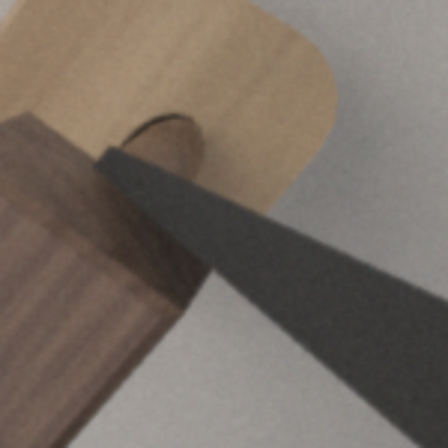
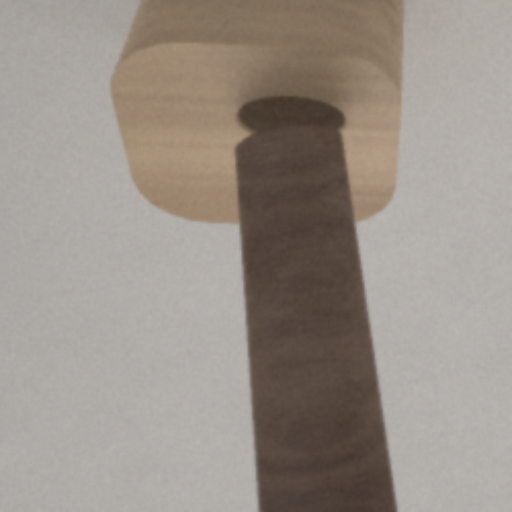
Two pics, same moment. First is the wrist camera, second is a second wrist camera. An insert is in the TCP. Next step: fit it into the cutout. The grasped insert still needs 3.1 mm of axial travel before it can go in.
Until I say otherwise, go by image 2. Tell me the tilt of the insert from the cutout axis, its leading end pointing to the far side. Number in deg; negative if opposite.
-10

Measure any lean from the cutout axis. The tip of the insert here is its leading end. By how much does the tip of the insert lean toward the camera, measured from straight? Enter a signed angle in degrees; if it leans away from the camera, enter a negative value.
10°

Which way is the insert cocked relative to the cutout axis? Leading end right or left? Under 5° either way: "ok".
left

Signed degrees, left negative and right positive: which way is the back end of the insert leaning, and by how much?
+13°

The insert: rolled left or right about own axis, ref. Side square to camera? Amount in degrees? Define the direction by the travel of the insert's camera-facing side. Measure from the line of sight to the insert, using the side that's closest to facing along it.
1° right
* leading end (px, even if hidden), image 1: (158,167)
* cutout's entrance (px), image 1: (154,163)
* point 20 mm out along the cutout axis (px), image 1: (178,187)
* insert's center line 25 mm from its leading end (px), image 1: (116,204)
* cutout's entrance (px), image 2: (291,119)
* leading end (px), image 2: (288,137)
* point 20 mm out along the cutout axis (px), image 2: (271,248)
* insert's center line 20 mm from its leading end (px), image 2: (304,285)
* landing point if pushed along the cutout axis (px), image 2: (291,119)
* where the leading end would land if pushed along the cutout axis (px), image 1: (155,163)
